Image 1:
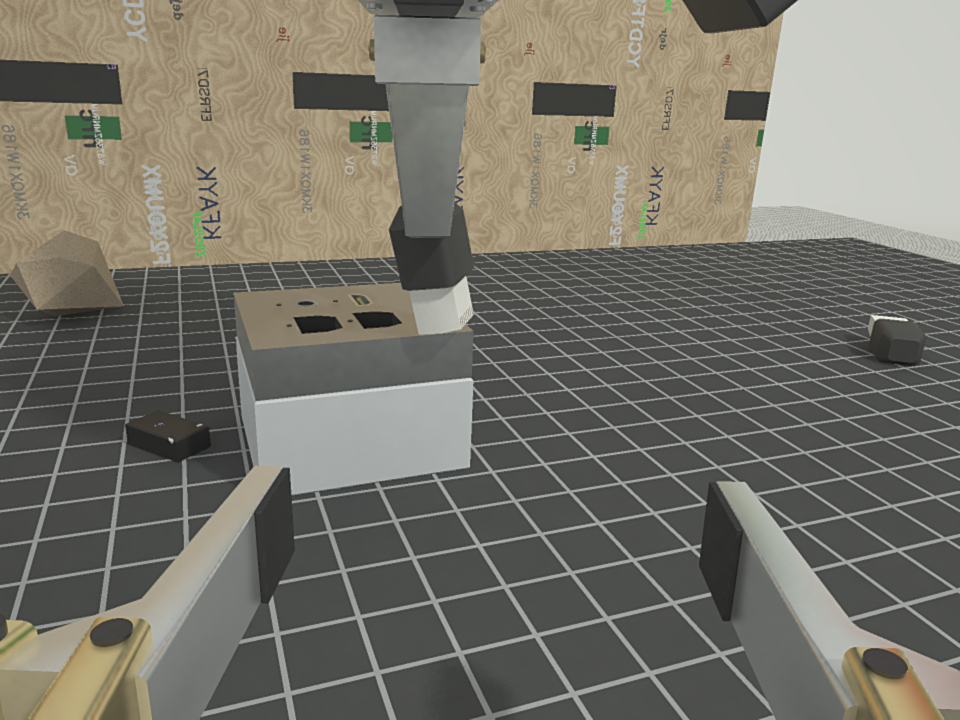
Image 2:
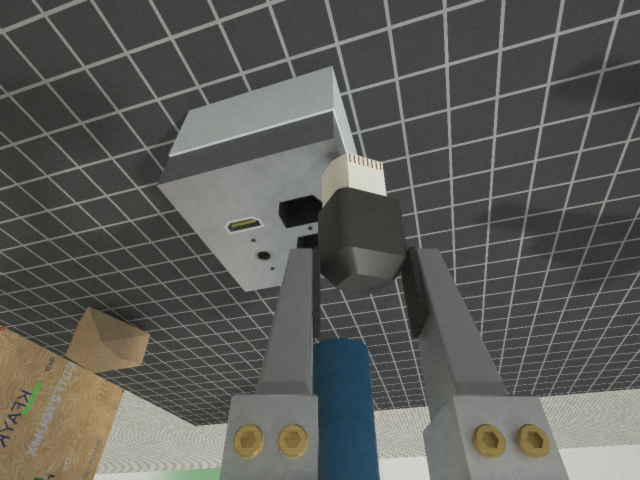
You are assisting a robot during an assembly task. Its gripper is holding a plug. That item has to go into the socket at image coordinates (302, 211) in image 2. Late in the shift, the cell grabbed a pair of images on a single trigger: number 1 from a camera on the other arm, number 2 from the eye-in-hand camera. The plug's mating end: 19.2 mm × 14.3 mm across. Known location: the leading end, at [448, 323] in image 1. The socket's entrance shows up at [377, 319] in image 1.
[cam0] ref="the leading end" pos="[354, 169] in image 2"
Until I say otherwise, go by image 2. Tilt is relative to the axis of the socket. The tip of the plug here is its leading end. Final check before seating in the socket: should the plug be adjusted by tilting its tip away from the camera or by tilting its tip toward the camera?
It should be adjusted by tilting its tip 13° away from the camera.
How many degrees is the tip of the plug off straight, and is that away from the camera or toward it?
13°, toward the camera
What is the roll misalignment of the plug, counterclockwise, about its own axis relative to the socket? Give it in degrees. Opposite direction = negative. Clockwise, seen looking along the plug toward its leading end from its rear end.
-40
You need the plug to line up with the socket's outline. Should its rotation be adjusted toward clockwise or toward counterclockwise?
It should be adjusted toward counterclockwise.
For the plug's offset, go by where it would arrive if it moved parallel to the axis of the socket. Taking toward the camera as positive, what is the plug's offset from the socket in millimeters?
25 mm
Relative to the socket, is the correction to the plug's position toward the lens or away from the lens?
Away from the lens
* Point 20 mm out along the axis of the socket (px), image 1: [377, 266]
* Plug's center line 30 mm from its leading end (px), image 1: [430, 239]
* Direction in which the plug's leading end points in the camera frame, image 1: [0.18, 0.91, 0.38]
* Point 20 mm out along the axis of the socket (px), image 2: [300, 248]
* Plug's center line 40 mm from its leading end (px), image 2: [363, 275]
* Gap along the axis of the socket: 0.005 m
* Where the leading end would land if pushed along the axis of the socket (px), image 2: [354, 161]
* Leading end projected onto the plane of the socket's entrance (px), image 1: [447, 337]
